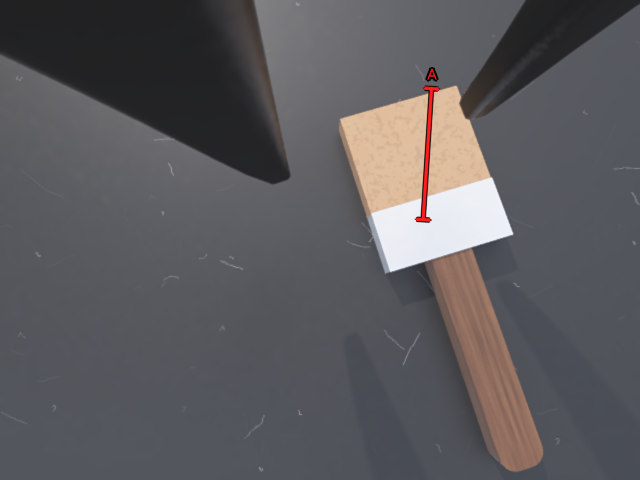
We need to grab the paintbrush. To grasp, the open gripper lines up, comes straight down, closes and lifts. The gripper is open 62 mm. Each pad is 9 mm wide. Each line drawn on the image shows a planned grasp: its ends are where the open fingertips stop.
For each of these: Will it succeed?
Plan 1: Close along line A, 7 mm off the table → No.
